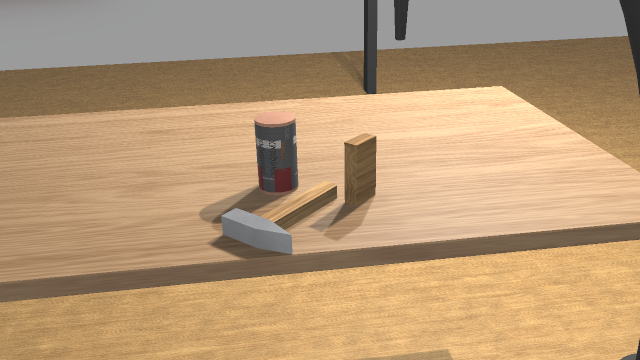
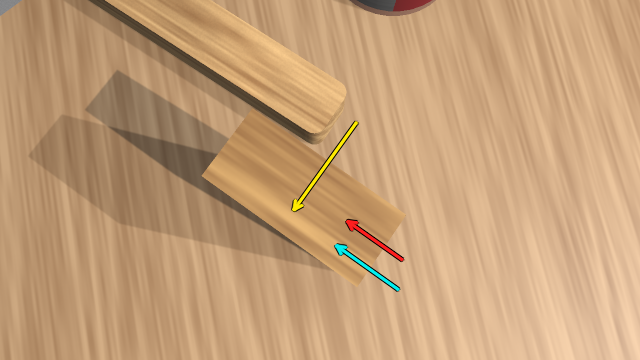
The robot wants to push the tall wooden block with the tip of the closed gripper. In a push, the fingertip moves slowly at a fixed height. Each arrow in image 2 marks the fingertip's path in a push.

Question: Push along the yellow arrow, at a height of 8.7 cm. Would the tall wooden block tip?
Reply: Yes

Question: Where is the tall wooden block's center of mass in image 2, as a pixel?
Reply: (307, 211)
